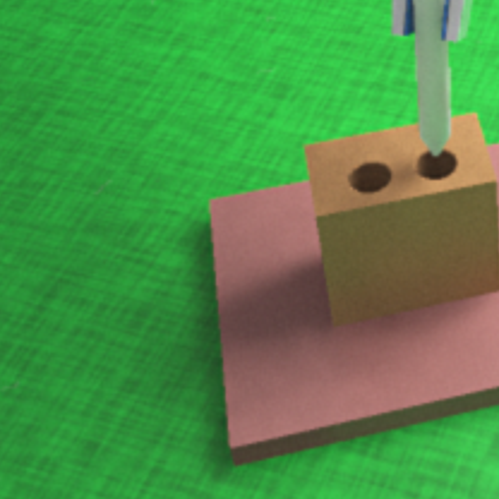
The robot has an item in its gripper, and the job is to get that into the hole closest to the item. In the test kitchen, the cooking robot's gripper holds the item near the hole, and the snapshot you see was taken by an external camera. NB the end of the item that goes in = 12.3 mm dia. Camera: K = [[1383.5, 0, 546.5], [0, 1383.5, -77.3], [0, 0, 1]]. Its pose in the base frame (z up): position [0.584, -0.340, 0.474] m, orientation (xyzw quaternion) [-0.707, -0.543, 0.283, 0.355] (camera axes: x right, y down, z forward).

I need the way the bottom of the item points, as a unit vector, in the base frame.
[-0.01, -0.03, -1.00]
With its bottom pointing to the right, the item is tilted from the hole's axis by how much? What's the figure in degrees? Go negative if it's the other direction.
-2
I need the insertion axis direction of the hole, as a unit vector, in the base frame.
[0.00, 0.00, -1.00]
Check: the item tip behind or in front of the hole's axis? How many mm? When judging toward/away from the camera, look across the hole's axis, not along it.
behind, 1.8 mm
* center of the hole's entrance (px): (436, 163)
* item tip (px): (435, 153)
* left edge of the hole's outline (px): (415, 165)
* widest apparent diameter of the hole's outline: 41 px
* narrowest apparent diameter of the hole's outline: 30 px
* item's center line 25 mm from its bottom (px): (434, 106)
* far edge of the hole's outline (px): (434, 149)
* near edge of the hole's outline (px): (437, 178)
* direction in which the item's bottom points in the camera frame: [-0.02, 0.81, 0.59]
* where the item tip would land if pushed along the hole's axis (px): (436, 160)
